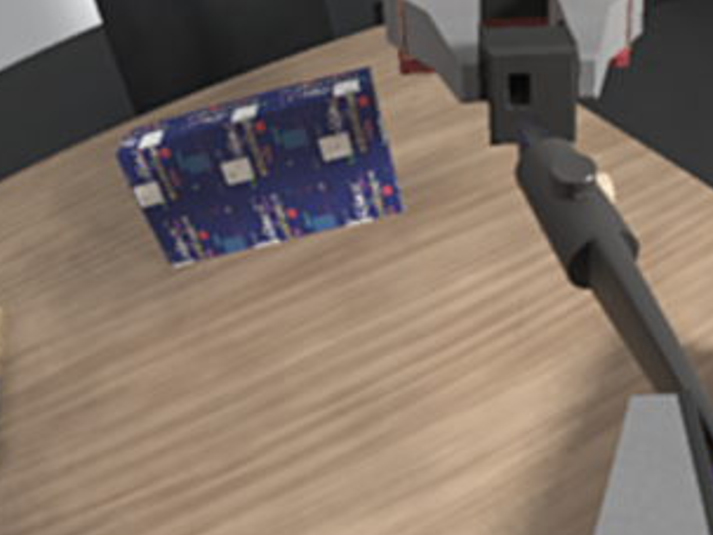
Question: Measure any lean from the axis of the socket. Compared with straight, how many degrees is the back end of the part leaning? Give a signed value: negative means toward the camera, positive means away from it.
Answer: +11°
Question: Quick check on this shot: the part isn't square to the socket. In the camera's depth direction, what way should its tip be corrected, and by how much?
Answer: Away from the camera, 11°
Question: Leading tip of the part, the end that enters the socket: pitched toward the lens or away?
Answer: Toward the lens
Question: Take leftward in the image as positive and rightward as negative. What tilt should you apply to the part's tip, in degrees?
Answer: -14°
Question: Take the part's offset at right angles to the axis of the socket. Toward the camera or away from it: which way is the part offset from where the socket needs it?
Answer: Toward
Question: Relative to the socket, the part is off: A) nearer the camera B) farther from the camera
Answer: A
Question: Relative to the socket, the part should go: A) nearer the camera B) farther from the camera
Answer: B
